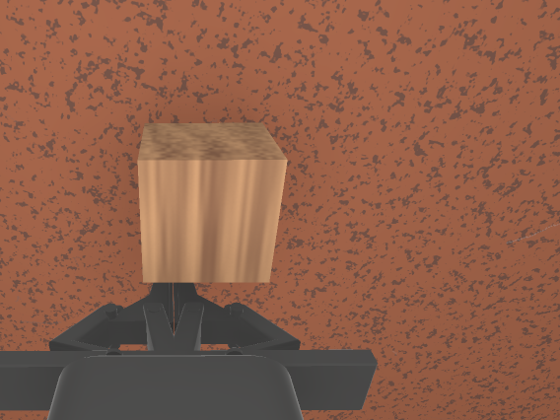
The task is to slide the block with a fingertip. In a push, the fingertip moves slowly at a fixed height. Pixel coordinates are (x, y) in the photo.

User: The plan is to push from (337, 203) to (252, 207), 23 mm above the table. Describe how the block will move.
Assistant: It slides along with almost no turn.
